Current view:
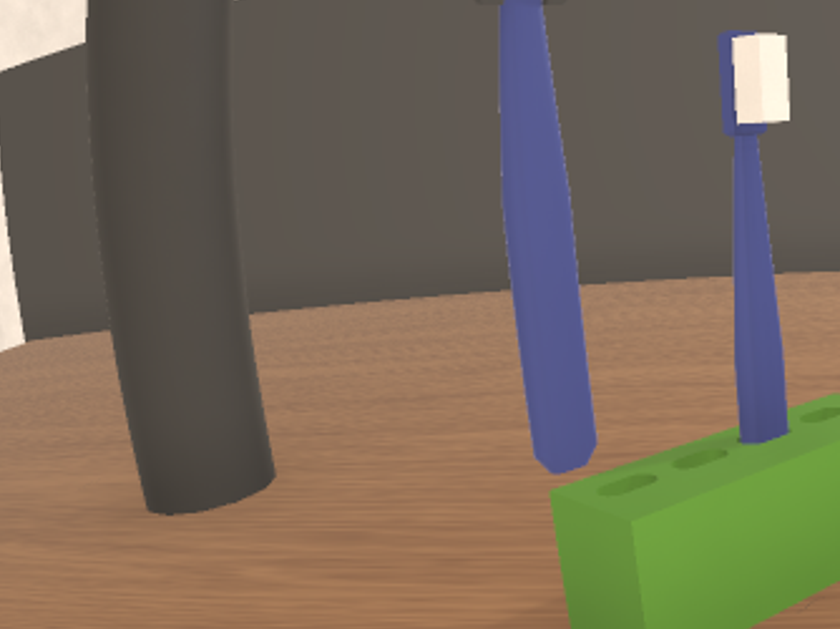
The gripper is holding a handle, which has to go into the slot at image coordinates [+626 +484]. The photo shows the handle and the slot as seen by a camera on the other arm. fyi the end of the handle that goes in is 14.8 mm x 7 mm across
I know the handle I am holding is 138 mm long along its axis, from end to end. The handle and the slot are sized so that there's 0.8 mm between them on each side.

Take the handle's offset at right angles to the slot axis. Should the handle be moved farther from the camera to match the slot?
Yes
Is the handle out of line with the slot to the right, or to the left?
left
